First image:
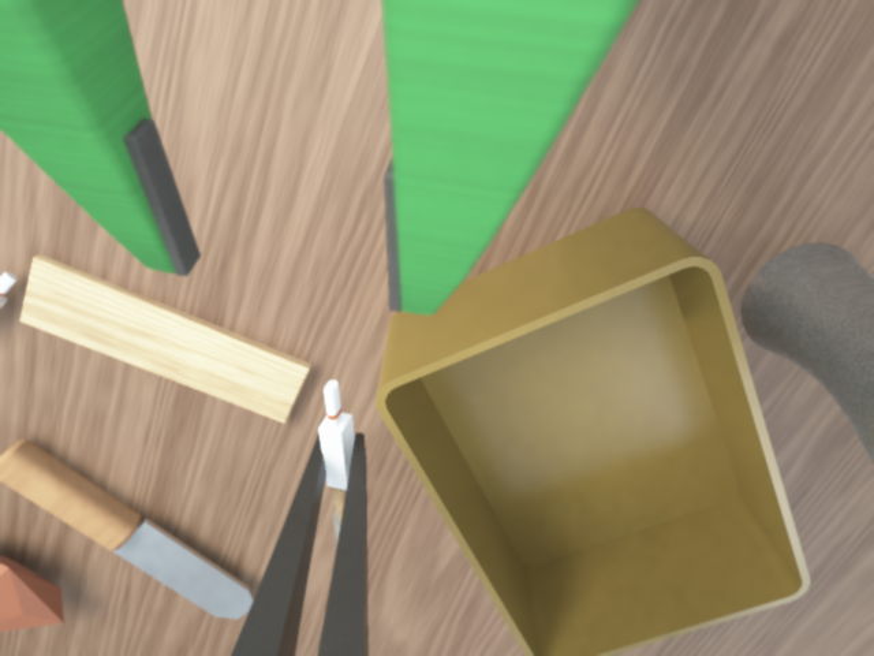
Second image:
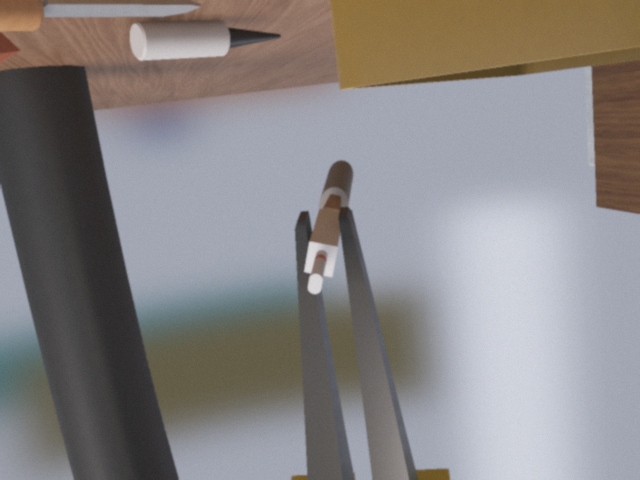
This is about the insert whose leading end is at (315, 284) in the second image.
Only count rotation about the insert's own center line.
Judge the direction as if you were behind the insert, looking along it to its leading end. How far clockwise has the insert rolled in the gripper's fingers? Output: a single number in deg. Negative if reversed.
-17
